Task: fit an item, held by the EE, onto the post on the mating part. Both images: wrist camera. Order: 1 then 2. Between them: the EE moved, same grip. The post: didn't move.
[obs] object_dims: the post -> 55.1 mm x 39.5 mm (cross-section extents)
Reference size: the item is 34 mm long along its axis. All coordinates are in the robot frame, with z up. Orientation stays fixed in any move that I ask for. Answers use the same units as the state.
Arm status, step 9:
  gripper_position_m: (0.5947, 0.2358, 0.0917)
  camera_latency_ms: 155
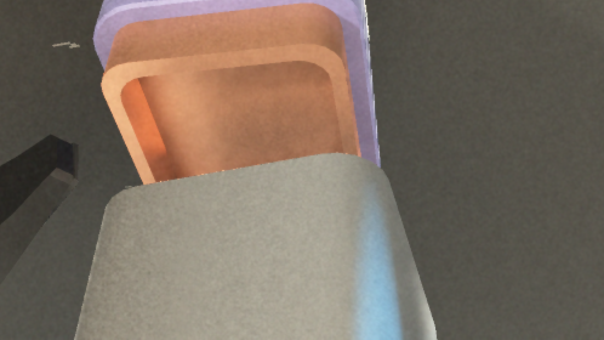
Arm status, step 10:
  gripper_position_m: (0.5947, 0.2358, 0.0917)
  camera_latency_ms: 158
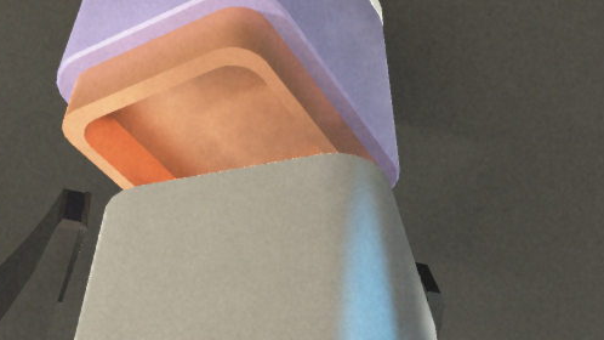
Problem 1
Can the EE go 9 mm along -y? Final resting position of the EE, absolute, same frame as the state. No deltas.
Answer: (0.5947, 0.2268, 0.0917)
